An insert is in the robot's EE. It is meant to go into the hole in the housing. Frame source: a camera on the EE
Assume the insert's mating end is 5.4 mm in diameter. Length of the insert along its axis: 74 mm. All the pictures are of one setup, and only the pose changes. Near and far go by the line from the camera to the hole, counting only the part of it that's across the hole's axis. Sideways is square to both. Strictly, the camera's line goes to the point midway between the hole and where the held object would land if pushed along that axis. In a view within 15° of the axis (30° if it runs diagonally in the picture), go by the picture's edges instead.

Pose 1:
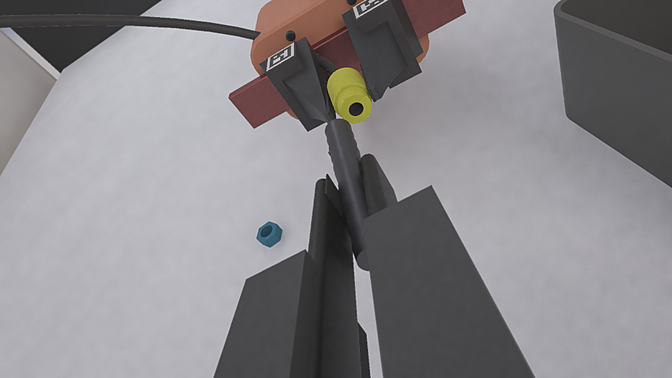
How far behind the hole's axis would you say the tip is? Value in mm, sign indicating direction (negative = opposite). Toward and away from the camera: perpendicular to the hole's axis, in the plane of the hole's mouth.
+1

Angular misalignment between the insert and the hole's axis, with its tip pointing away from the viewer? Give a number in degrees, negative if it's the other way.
+1

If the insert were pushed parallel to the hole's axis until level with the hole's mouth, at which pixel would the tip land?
(335, 120)

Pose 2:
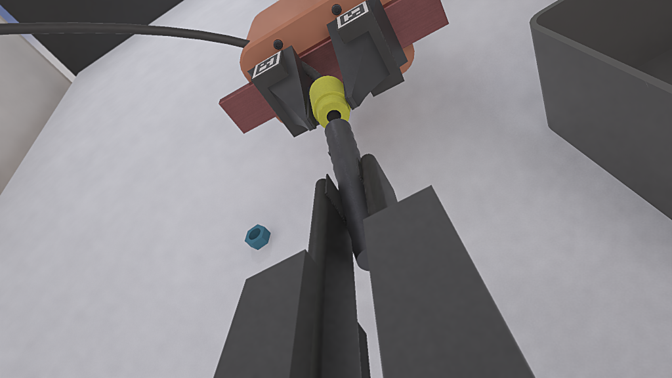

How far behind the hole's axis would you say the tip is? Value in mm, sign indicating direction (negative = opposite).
0

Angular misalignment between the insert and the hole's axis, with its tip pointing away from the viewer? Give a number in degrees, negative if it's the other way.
0

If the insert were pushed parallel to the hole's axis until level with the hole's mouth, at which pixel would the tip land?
(334, 116)

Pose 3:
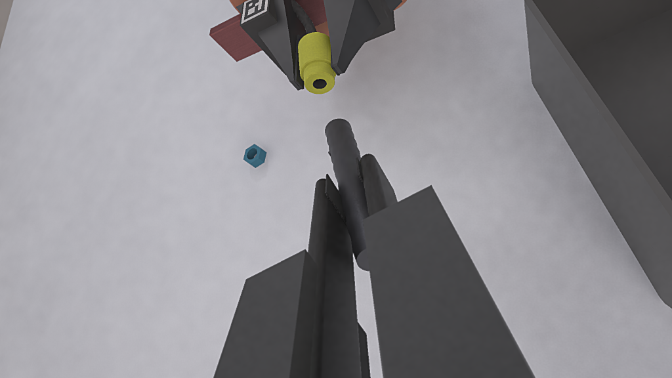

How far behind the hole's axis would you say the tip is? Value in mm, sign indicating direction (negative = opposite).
-2

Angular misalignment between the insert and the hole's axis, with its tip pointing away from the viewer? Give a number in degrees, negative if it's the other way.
+22

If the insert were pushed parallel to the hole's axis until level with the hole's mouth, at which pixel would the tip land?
(330, 80)

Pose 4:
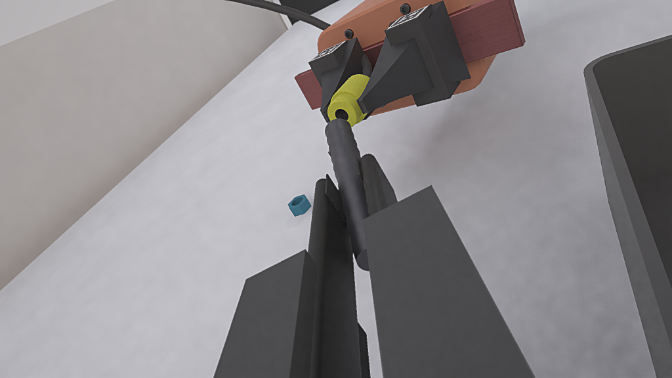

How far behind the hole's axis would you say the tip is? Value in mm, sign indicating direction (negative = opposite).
-2

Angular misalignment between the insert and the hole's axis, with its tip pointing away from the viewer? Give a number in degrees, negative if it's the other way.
+21

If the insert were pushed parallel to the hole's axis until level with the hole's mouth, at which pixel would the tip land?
(344, 113)

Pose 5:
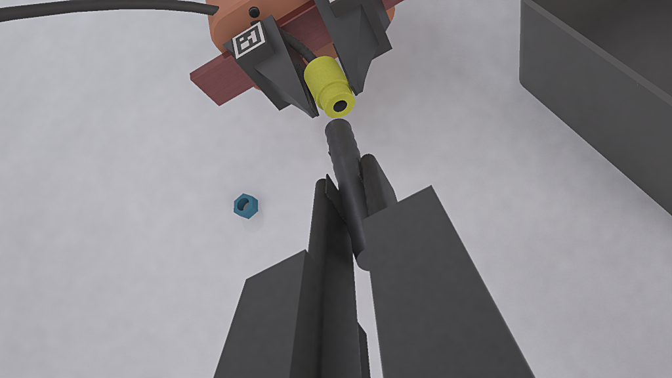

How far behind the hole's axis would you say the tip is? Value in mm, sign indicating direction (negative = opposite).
0

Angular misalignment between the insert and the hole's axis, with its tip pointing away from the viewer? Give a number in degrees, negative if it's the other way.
+19

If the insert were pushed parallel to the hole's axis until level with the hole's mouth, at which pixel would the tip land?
(330, 112)

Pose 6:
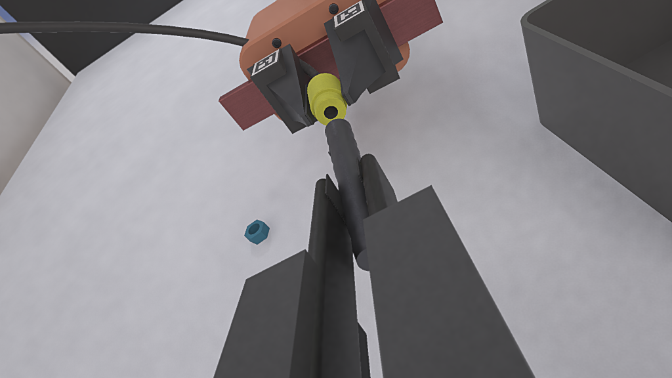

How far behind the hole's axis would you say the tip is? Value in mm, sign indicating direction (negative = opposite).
-1

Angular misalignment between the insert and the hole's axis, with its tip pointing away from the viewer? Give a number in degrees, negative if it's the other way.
0

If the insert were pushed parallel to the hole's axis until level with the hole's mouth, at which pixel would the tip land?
(332, 110)

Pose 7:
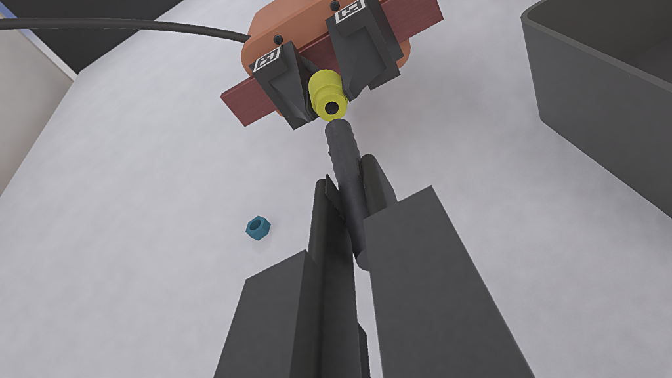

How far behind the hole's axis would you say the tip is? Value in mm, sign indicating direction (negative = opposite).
0

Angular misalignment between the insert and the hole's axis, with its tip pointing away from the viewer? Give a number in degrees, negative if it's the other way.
0

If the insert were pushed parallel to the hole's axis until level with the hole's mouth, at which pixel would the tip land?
(331, 108)

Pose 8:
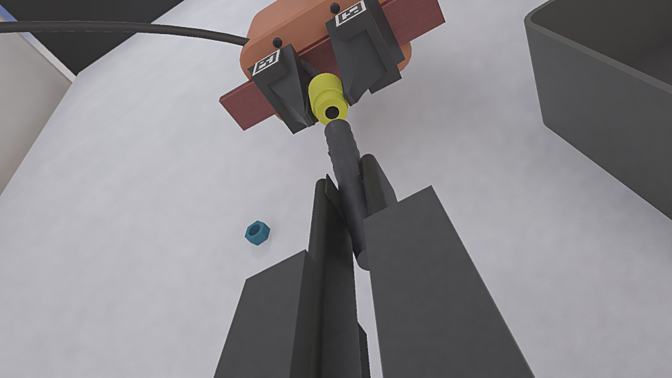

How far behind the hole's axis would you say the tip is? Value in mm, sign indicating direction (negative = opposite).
0

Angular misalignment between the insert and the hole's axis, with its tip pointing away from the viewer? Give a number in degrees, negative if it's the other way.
0

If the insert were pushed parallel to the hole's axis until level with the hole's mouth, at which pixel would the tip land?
(332, 112)
